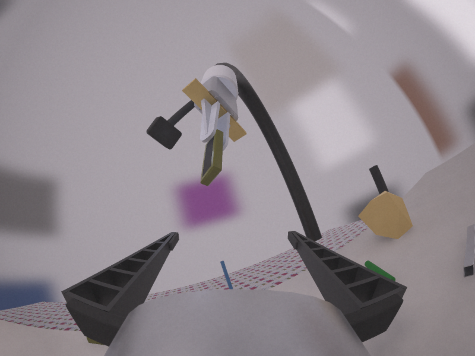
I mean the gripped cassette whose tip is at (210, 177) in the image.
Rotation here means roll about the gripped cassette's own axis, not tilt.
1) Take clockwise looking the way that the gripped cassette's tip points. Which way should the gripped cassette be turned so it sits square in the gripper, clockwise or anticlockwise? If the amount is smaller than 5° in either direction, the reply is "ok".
anticlockwise

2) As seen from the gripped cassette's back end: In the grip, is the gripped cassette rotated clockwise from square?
yes

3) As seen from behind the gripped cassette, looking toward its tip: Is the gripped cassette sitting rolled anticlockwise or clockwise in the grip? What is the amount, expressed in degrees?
20° clockwise

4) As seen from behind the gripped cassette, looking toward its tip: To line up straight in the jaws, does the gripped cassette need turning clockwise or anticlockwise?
anticlockwise
